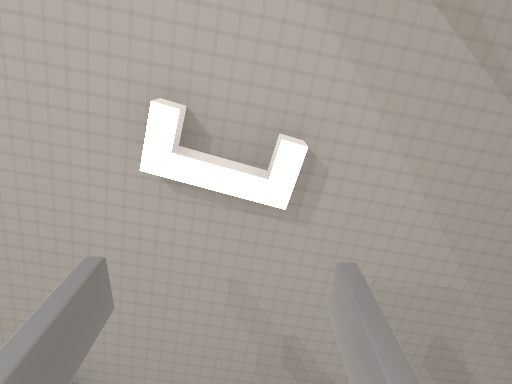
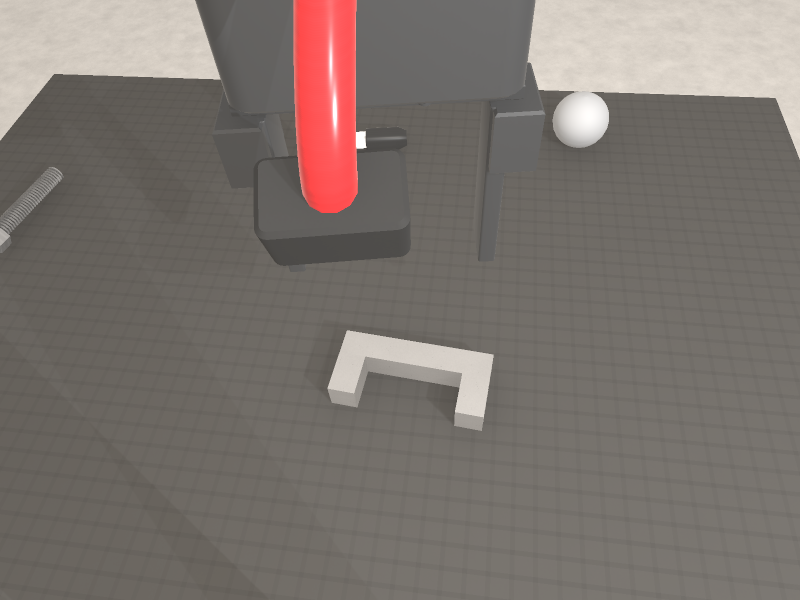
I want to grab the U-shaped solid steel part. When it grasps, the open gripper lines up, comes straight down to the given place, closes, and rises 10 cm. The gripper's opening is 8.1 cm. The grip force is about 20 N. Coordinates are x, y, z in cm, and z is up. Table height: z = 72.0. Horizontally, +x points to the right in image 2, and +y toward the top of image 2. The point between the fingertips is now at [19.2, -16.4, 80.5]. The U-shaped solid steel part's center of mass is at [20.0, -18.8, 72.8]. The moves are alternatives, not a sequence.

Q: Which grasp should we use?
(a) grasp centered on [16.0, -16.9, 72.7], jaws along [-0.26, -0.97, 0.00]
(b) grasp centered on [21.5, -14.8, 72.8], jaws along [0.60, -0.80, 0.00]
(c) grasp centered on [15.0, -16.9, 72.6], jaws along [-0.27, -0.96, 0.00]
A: (a)
